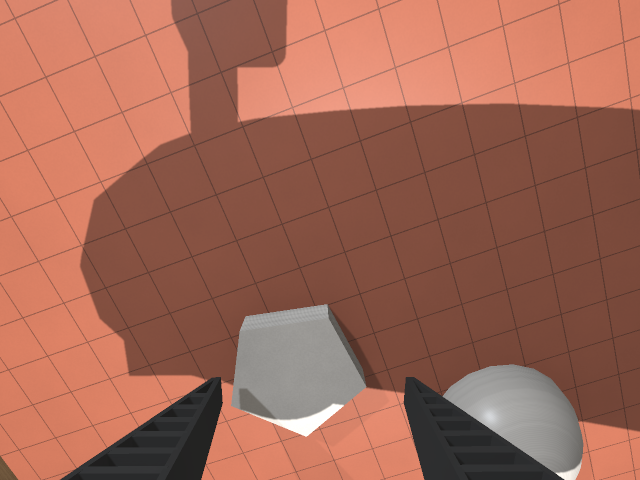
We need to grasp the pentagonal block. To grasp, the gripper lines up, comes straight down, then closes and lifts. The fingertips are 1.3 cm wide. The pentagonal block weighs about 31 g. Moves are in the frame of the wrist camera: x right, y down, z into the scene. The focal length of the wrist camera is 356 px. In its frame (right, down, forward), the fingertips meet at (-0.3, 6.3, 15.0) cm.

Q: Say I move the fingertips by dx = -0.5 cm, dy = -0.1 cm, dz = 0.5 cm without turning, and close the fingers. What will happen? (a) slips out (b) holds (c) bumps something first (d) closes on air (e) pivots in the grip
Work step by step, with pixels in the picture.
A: Open fingertips: (213, 383) and (390, 383)
Their height above the table: 1.7 cm
Way in: clear.
Between the pads: nothing. They close 0.4 cm short of it.
Answer: d
